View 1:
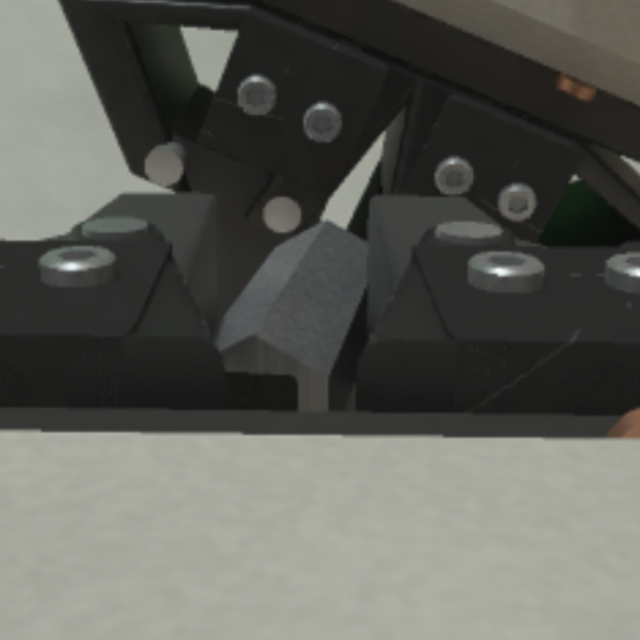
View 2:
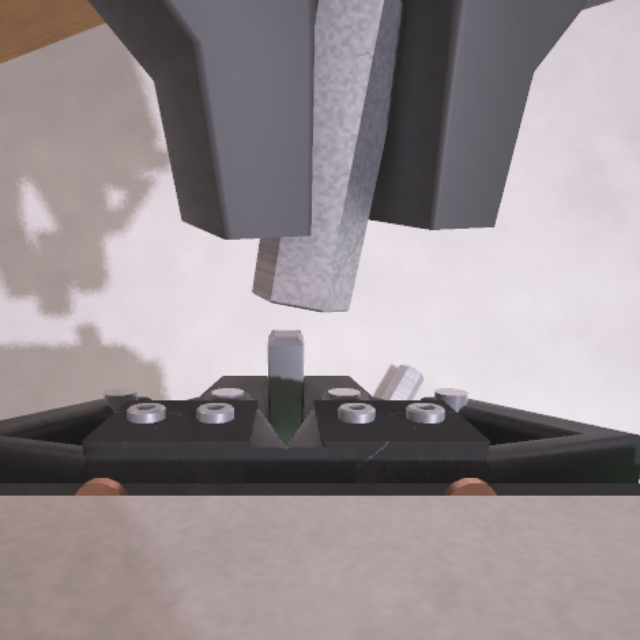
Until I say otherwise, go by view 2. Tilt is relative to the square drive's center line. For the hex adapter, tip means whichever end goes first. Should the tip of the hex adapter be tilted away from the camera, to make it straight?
Yes

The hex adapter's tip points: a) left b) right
a

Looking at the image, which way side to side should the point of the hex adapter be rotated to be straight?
Right

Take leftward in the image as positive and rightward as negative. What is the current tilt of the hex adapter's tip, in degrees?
10°

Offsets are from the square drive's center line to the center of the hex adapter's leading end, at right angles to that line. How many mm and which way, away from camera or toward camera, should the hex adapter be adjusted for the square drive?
19.6 mm away from the camera.

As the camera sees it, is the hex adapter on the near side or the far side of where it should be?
the near side

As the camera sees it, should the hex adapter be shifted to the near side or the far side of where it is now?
the far side

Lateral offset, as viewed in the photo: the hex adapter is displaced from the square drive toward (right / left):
Right

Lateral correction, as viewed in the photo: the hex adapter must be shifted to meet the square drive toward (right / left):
Left
